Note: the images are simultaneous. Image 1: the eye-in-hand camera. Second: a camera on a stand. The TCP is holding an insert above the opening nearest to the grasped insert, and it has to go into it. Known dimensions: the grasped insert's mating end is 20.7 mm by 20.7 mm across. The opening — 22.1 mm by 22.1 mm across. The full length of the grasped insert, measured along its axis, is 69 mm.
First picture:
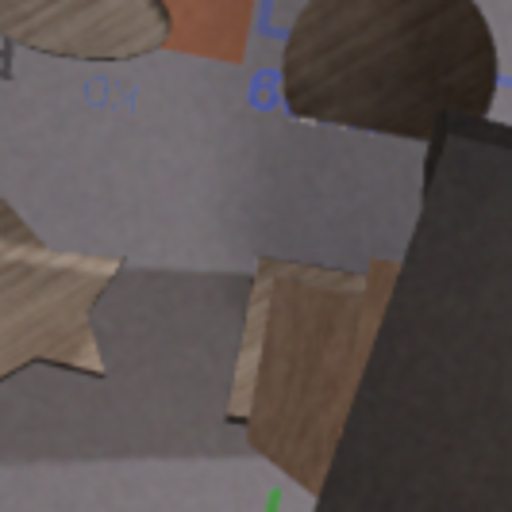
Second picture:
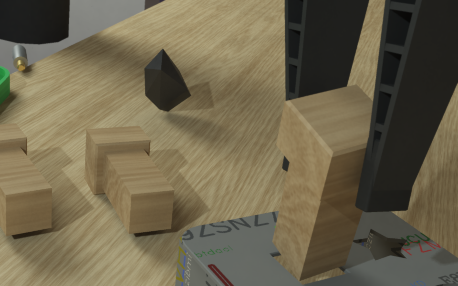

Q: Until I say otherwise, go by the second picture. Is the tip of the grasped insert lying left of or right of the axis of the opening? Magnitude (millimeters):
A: left, 1.1 mm
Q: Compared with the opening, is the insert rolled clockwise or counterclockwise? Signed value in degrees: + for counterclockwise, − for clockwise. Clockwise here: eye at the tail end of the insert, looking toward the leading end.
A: -1
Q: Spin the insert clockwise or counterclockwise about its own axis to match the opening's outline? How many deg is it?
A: counterclockwise, 1°
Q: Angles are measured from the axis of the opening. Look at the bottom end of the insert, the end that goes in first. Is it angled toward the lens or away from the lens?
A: away
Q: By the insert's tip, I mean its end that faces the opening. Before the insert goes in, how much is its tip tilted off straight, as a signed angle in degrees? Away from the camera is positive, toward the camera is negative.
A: +18°
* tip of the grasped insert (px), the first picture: [340, 371]
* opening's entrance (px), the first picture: [328, 355]
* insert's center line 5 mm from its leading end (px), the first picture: [351, 376]
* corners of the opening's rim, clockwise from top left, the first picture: [258, 258], [432, 289], [393, 445], [226, 419]
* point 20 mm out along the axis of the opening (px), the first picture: [341, 417]
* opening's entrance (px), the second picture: [309, 262]
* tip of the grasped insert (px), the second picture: [308, 253]
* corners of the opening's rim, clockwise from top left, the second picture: [270, 253], [315, 243], [349, 272], [302, 283]
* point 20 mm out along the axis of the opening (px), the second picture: [317, 217]
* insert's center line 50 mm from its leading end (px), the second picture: [334, 158]
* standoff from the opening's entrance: 4.5 mm
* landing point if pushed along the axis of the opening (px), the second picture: [306, 263]
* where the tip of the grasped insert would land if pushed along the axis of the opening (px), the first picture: [337, 358]
